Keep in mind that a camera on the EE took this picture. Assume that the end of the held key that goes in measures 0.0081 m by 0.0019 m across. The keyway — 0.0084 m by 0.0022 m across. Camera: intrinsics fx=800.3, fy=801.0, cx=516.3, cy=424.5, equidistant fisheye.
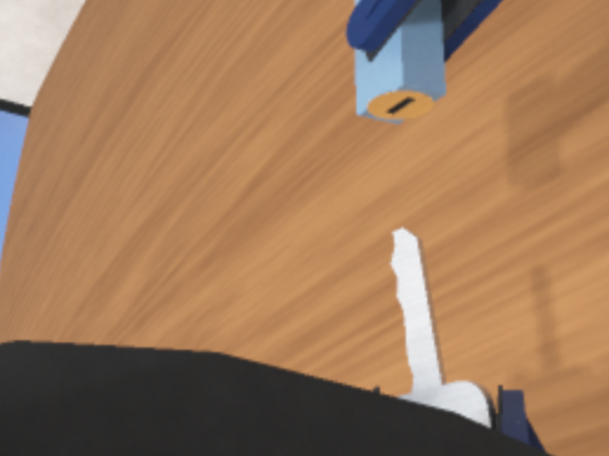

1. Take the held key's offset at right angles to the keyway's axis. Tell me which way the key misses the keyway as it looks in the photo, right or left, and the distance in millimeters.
Left, 1 millimeter
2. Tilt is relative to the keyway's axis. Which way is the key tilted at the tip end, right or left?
Left
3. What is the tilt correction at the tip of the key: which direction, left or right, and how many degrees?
Right, 6°
